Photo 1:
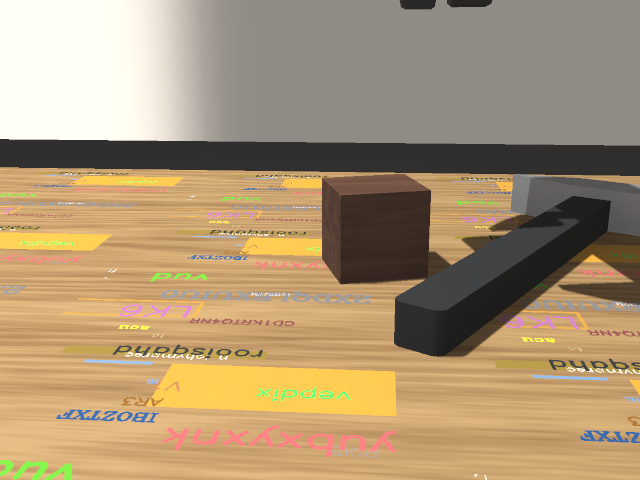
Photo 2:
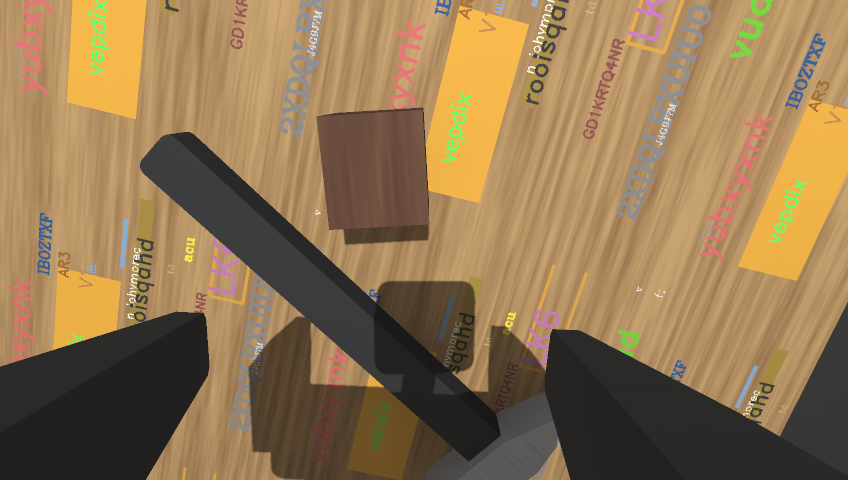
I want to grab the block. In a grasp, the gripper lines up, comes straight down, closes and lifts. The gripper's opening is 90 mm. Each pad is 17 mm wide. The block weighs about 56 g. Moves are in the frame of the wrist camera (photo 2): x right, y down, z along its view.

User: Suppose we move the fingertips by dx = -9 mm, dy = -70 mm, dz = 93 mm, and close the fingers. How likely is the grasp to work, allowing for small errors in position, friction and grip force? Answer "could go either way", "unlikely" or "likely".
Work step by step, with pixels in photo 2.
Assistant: Open fingertips: (274, 143) and (476, 153)
Their height above the table: 26 mm
Way in: clear.
The fingers overlap it by 20 mm from their tips.
Width at the pads: 44 mm
Once gripped, the pads press on it head-on.
Weight: about 56 g
Center of mass: (379, 164), 7 mm horizontally from the middle of where it's gripped
The pads can hold that.
Answer: likely
